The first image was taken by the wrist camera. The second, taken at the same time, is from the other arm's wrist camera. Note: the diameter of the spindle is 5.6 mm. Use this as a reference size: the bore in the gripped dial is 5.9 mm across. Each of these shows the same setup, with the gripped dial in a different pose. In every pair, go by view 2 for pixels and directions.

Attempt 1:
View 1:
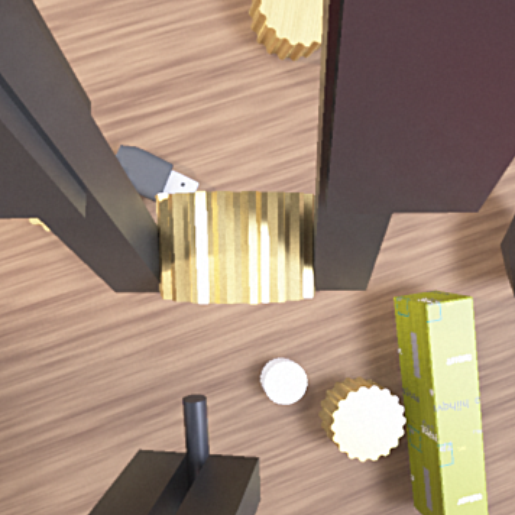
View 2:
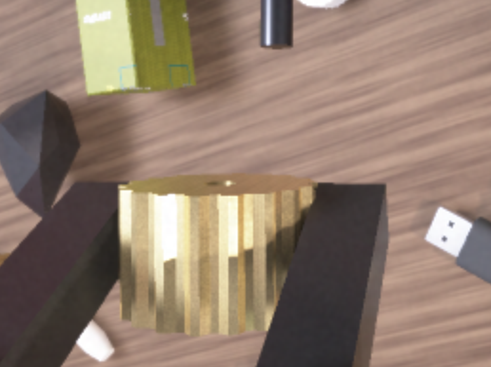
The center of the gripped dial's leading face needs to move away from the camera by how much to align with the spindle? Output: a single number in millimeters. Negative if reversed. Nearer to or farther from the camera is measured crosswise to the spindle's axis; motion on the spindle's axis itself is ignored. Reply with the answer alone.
-5.7

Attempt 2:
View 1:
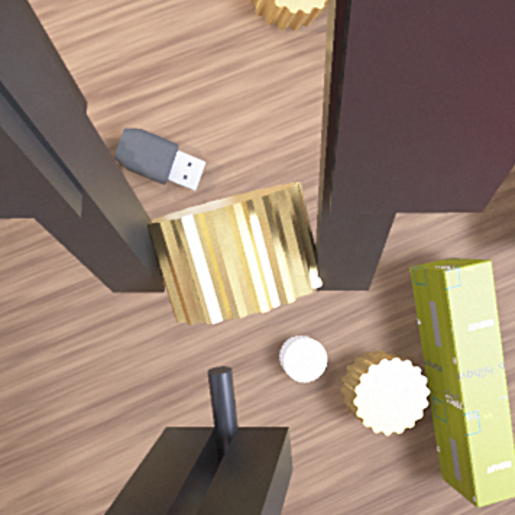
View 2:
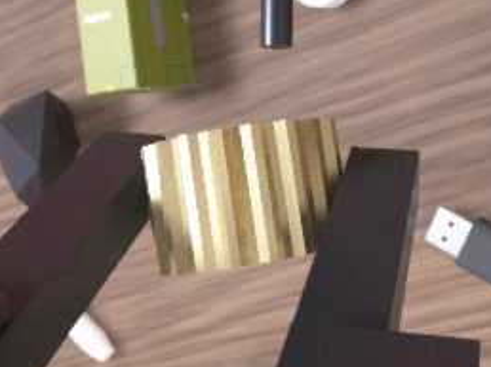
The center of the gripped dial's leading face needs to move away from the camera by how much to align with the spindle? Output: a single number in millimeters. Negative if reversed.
-6.5

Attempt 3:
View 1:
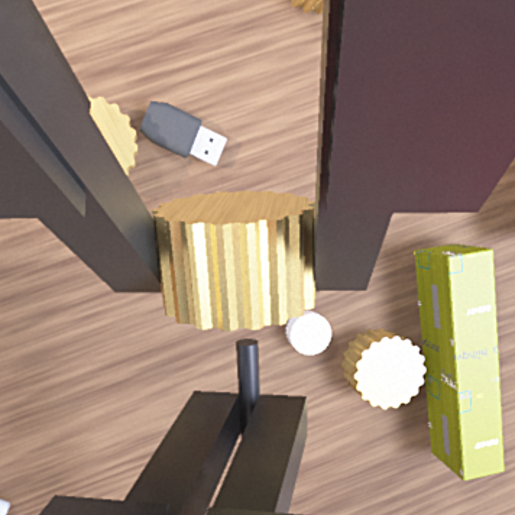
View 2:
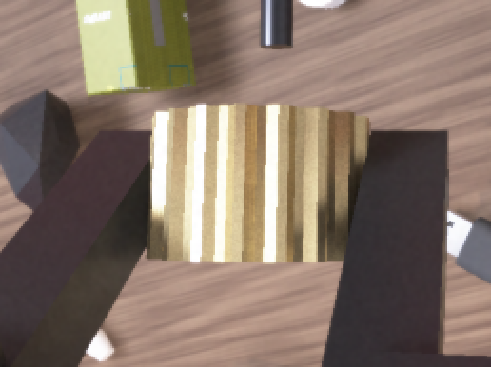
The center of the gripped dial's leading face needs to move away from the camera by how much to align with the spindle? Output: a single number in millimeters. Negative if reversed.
9.7
